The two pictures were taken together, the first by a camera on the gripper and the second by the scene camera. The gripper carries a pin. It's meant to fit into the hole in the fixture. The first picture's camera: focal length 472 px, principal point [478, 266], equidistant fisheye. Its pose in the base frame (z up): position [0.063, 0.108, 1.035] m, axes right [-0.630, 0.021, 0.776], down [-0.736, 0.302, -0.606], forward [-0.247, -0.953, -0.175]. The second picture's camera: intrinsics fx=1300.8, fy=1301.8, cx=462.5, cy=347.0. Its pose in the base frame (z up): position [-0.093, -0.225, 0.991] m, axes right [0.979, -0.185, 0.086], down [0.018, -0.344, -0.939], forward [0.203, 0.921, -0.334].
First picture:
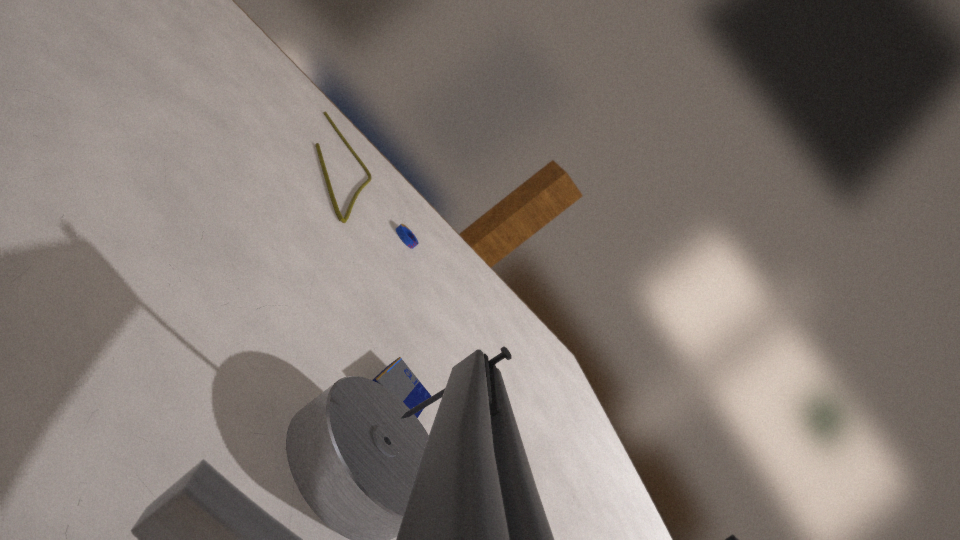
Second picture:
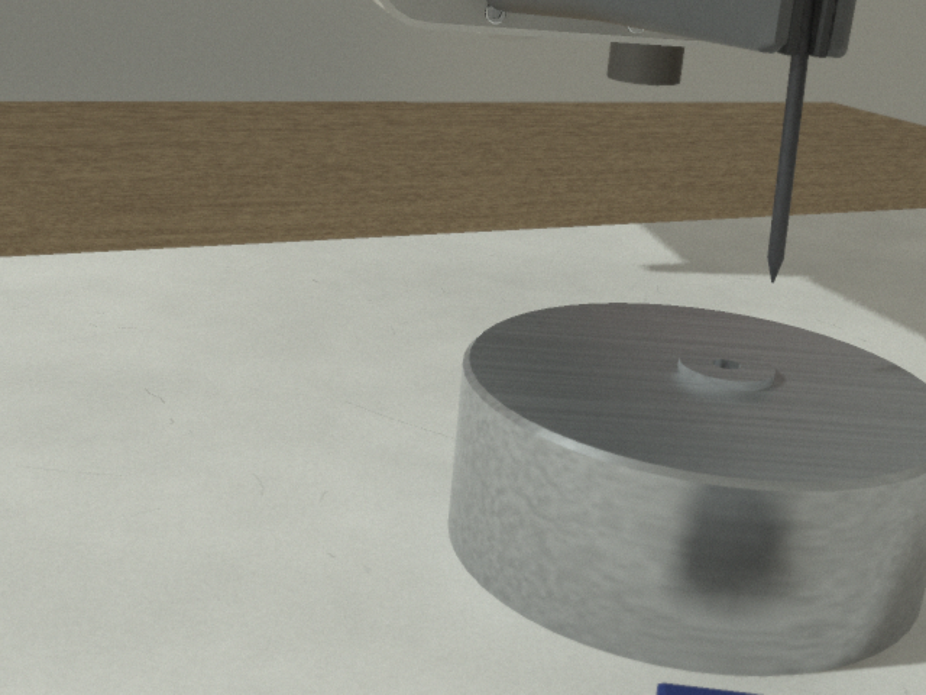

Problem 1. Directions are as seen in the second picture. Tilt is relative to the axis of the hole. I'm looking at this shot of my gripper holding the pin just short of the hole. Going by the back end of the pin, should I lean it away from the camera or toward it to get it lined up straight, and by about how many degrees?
Toward the camera, 5.1°

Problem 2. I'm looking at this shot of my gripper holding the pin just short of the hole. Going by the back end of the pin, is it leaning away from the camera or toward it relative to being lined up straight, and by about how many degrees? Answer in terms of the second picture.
Away from the camera, 5.1°

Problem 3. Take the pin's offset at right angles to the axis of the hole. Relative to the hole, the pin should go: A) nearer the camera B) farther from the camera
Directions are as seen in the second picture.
A

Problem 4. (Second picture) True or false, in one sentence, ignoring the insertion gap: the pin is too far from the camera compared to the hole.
True, it is too far from the camera.

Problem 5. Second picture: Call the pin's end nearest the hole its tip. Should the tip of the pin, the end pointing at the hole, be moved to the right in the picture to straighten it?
No
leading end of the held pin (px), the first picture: [401, 418]
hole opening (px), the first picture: [387, 440]
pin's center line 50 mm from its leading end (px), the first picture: [497, 358]
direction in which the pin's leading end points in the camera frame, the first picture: [-0.78, 0.57, 0.27]
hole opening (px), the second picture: [726, 364]
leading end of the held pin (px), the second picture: [772, 282]
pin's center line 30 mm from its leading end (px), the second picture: [797, 77]
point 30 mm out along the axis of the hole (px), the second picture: [759, 169]
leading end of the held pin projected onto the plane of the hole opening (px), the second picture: [758, 365]
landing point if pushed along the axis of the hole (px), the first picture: [379, 433]

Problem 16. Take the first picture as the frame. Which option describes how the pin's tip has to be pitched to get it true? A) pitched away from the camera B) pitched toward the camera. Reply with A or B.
B
